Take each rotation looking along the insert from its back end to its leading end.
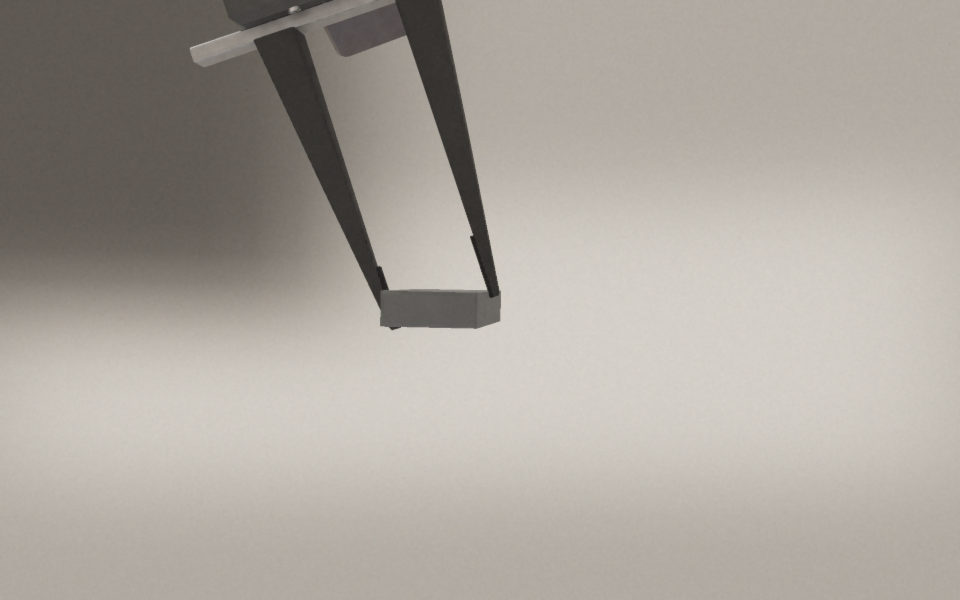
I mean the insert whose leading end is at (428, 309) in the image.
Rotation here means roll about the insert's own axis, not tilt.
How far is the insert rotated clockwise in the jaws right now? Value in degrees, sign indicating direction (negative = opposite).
-19
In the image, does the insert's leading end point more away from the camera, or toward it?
Toward
